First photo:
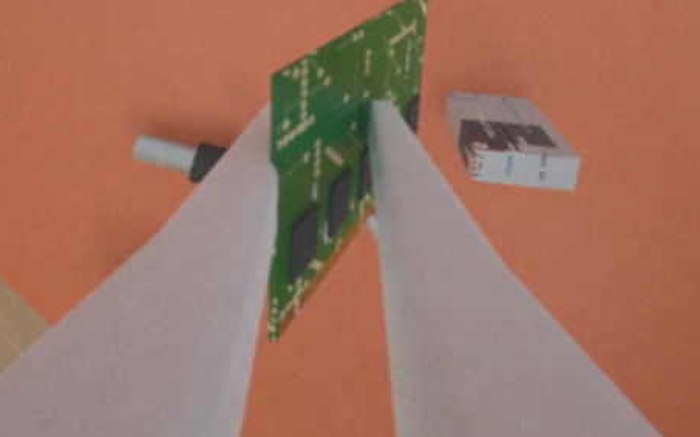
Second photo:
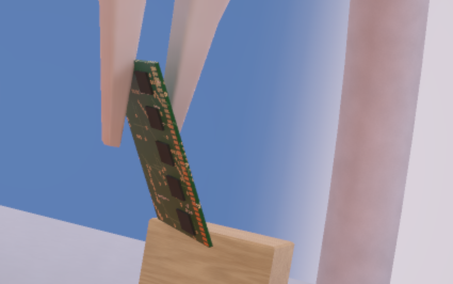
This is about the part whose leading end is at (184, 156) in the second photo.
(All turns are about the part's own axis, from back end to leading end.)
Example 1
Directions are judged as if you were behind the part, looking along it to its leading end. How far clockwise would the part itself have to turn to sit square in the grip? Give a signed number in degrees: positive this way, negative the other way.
-28

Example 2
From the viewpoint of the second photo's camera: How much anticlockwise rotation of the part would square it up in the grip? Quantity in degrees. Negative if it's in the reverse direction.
-28

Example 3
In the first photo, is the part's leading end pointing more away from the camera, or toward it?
Away

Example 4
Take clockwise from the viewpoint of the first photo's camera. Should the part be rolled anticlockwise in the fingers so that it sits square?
Yes

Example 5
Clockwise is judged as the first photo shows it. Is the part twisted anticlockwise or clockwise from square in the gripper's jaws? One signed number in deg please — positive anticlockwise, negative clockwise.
-28
